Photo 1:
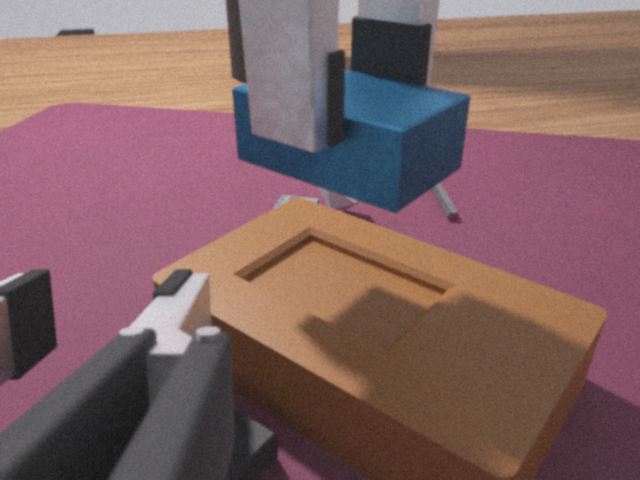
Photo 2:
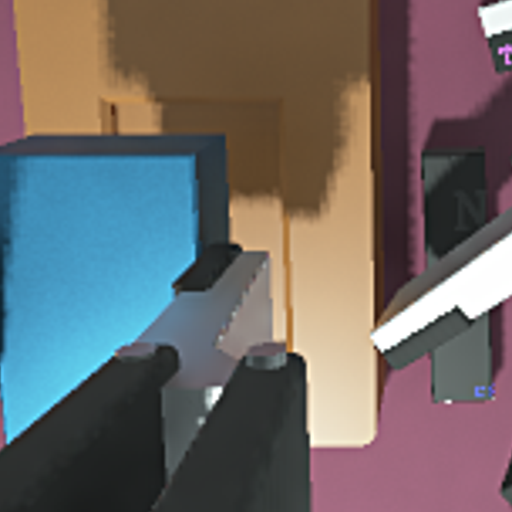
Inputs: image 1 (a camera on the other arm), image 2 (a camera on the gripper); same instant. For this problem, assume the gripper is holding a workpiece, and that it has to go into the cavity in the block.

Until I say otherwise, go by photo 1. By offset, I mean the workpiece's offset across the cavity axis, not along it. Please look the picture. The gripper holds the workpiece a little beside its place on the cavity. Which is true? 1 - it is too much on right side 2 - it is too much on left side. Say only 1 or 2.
1
